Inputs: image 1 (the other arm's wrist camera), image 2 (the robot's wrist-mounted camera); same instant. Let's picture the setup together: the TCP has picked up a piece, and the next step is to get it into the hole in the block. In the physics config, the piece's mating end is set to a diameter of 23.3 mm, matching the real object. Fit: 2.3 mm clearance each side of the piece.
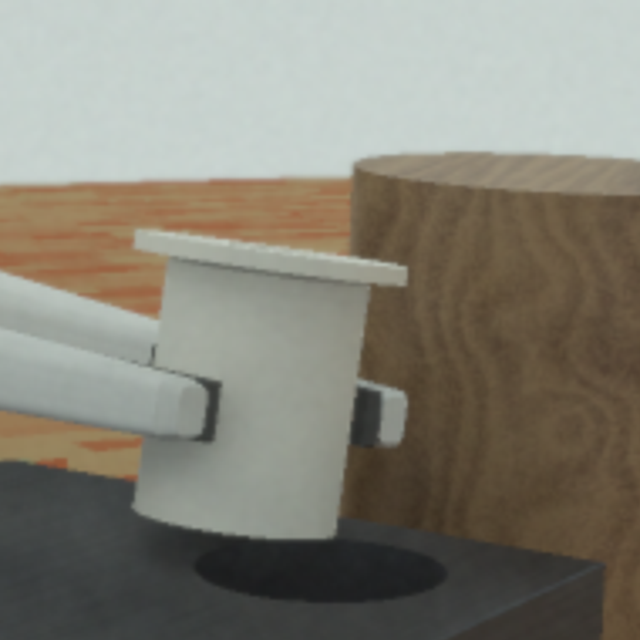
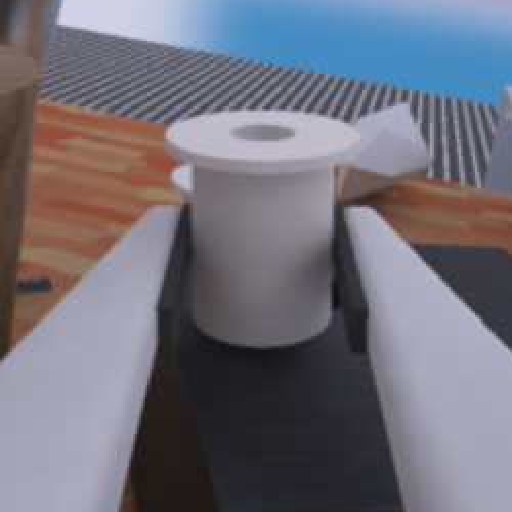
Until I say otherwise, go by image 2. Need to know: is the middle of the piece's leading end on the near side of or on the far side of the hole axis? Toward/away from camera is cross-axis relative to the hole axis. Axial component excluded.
near side
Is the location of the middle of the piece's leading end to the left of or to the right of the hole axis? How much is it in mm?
left, 1.1 mm
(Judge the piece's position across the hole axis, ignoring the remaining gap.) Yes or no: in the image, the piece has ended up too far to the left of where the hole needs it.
Yes
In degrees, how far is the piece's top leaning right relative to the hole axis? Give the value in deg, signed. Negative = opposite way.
-8
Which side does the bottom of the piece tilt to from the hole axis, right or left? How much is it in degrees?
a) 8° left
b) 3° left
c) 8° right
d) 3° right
c
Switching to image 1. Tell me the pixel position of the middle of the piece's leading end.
[234, 520]
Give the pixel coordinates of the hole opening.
[321, 568]
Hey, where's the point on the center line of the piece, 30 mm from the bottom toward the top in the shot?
[270, 262]
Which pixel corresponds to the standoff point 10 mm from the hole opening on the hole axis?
[324, 479]
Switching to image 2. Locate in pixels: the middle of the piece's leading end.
[261, 312]
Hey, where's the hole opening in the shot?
[272, 282]
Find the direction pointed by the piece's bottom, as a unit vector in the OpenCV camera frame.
[-0.01, 0.98, 0.18]
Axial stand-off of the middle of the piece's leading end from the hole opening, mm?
1.8 mm
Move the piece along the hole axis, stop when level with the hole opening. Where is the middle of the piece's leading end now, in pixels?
[259, 322]
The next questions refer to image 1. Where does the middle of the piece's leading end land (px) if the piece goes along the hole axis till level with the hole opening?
[234, 536]
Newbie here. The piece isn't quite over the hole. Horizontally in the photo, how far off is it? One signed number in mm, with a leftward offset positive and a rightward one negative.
+9.9 mm
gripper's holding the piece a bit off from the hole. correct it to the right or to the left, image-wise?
to the right
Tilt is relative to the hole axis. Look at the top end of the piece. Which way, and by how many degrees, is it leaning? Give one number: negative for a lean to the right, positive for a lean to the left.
-6°
